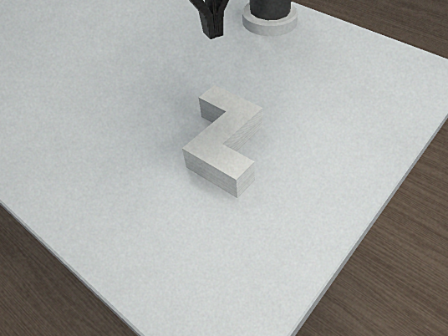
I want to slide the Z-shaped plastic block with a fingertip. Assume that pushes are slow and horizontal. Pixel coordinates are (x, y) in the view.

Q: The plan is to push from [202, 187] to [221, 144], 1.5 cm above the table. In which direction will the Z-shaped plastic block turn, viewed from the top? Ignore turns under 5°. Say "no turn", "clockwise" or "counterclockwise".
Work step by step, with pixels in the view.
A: In the view, it goes mostly up.
The center of mass is at [225, 137].
The push's line passes through the center of mass.
Pushing up, through the center of mass, slides it with almost no turn.
Answer: no turn
